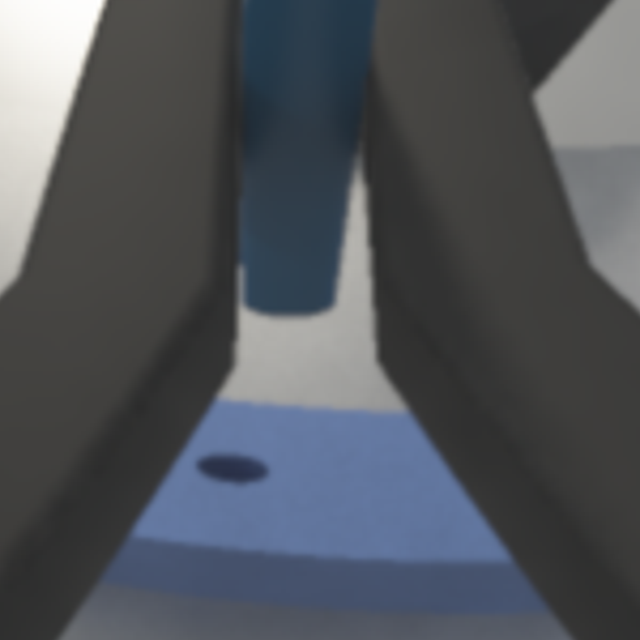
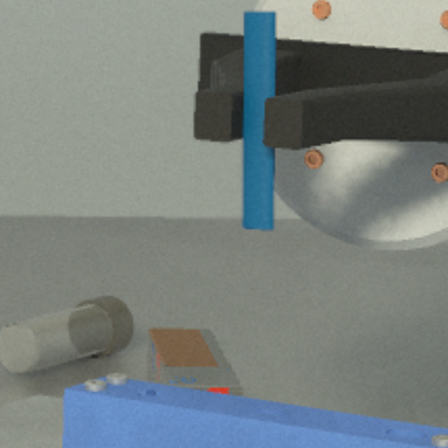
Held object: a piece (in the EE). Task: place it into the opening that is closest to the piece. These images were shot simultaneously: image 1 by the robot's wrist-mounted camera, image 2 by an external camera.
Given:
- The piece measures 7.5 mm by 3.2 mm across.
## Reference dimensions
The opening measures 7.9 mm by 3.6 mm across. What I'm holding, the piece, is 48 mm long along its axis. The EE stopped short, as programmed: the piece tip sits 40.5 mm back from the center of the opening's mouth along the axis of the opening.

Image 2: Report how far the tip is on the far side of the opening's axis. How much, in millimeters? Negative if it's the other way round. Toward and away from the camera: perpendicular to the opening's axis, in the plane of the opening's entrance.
3.8
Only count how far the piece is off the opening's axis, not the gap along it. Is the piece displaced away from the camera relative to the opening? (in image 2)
Yes
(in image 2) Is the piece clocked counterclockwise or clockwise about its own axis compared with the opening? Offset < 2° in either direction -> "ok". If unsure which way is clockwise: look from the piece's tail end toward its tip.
Counterclockwise
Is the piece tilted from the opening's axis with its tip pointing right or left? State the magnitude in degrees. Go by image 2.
Right, 1.6°
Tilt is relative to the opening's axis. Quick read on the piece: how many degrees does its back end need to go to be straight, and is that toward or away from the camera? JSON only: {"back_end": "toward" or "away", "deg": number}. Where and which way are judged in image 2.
{"back_end": "toward", "deg": 2.3}
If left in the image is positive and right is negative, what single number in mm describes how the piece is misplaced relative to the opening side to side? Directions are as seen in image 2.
+5.1 mm
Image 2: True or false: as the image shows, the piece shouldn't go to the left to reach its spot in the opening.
True
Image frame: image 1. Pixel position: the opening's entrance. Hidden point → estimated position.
(232, 468)
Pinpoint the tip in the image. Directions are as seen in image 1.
(288, 302)
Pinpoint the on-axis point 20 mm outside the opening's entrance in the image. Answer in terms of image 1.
(222, 393)
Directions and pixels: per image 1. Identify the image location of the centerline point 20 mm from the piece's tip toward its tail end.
(299, 159)
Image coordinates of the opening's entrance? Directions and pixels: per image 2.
(274, 412)
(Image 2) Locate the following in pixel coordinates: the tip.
(258, 228)
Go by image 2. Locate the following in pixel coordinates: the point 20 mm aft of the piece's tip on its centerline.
(258, 138)
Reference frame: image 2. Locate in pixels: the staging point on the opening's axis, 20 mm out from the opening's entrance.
(277, 324)
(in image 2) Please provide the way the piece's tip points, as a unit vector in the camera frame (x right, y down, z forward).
[-0.01, 0.99, 0.11]
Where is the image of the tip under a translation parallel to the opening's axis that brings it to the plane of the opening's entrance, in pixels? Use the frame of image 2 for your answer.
(251, 407)
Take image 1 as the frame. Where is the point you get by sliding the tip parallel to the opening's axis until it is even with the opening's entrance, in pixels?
(290, 480)
